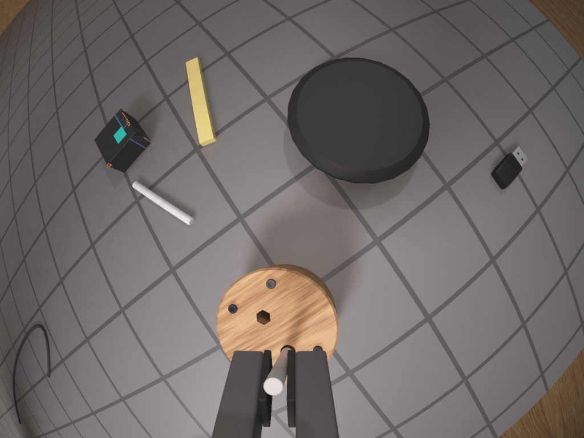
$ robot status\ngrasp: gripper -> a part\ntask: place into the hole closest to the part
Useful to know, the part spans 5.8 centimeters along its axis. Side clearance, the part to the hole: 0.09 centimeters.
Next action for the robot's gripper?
Swing the part's back end 12° away from the camera, pivoting on its tip. Then guide it straight in.
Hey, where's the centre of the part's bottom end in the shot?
(287, 352)
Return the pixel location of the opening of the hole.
(288, 352)
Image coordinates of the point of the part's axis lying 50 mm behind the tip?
(276, 379)
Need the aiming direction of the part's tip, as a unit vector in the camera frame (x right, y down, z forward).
[0.04, 0.30, 0.95]
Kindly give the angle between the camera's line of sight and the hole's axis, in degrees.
23°
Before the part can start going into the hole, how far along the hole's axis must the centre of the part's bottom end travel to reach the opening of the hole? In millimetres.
0.7 mm
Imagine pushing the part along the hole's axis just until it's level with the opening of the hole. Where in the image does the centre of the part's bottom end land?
(287, 352)
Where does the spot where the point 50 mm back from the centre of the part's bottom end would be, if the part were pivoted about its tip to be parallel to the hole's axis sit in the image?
(265, 407)
